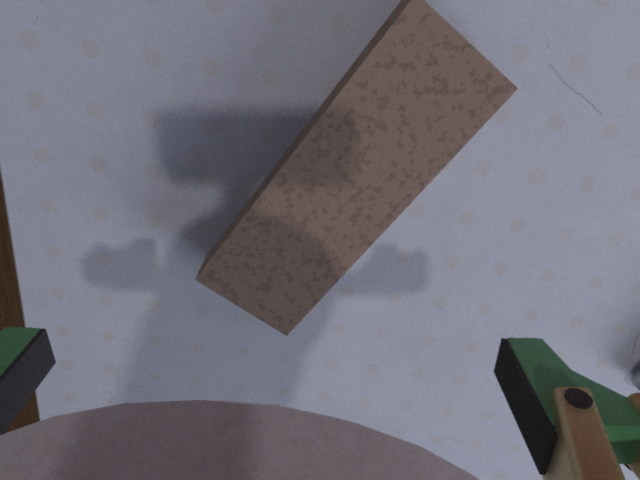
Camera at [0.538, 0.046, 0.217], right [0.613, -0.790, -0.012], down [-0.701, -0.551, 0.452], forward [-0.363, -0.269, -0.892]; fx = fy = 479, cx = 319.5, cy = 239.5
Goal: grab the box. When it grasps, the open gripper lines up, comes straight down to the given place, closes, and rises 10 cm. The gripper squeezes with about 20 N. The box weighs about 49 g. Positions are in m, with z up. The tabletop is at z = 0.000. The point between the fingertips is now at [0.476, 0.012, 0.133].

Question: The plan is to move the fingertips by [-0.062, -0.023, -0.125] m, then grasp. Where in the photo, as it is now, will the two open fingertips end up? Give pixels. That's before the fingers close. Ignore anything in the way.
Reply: [168, 284] and [360, 288]

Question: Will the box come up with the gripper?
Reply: No.
